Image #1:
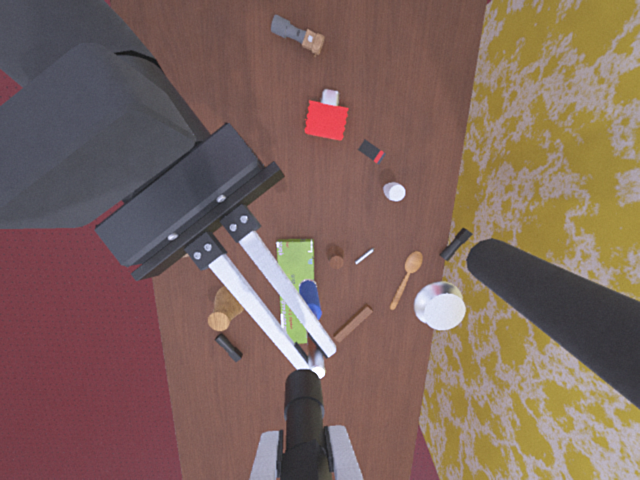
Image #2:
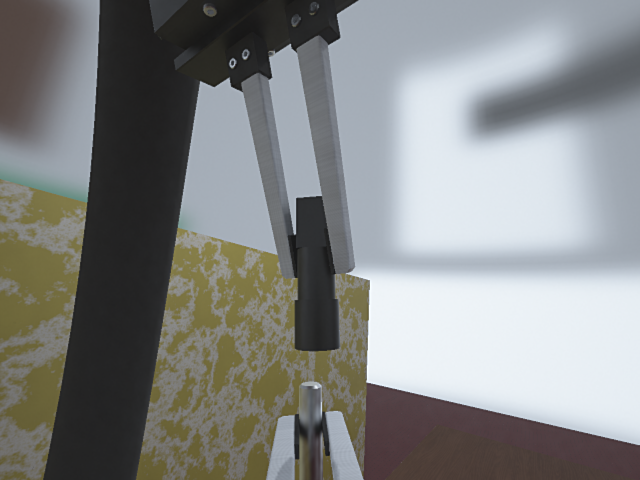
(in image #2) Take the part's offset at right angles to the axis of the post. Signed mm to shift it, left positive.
3.1 mm

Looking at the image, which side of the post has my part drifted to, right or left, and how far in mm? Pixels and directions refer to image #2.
Right, 3.1 mm

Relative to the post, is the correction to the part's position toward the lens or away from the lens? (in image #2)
Away from the lens
